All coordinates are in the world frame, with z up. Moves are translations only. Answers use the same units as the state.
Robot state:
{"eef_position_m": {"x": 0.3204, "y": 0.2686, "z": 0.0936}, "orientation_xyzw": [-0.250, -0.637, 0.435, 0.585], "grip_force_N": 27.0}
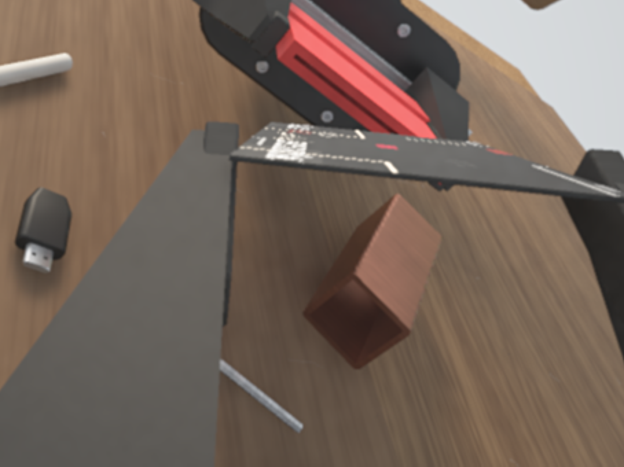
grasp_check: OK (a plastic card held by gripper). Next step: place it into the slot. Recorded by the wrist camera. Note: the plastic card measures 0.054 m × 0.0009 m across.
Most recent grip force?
27.0 N
